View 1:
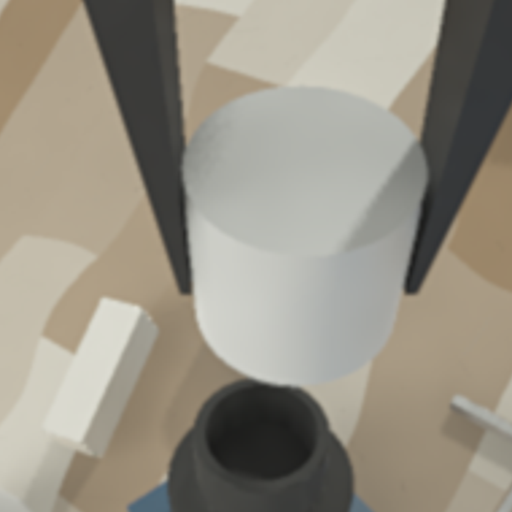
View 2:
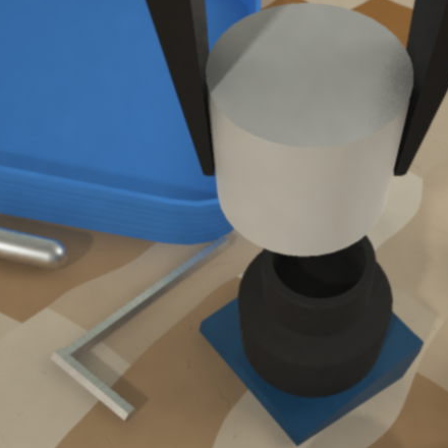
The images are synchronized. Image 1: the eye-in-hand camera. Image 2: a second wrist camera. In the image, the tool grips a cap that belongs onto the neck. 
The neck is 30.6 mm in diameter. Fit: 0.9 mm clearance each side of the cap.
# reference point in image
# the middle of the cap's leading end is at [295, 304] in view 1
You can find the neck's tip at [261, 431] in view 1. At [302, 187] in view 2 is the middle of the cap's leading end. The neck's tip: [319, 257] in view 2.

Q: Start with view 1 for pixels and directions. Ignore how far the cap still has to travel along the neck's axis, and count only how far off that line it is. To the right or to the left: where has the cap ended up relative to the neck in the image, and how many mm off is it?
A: To the right, 6 mm

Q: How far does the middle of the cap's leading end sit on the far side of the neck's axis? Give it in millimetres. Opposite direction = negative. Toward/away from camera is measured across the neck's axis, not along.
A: 5

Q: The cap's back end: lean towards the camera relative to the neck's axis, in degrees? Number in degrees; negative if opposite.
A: 1.2

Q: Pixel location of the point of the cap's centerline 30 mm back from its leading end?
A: [303, 172]

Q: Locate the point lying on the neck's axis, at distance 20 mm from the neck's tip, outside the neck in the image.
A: [263, 376]

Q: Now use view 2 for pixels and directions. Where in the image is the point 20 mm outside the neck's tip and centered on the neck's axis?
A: [323, 212]

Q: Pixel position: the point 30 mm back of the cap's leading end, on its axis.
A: [309, 76]

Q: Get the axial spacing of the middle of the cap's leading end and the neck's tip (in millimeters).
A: 35 mm

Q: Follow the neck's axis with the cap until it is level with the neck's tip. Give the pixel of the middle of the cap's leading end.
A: [297, 273]

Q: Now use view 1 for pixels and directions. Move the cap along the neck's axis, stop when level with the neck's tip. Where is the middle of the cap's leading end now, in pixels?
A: [287, 412]

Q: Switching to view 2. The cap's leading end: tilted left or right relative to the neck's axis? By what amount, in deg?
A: left, 0.4 degrees

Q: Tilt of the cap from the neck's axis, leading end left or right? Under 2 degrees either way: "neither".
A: neither

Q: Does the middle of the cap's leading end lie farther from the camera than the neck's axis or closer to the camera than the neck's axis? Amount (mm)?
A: closer, 5 mm

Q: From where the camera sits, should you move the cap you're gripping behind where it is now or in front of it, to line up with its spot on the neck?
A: Behind
